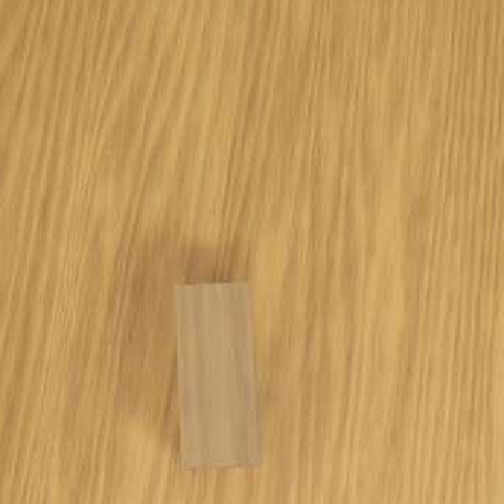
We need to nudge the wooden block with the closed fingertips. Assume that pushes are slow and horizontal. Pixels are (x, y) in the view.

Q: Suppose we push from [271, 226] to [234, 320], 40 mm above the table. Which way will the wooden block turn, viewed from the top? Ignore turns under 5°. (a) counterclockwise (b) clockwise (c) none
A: c
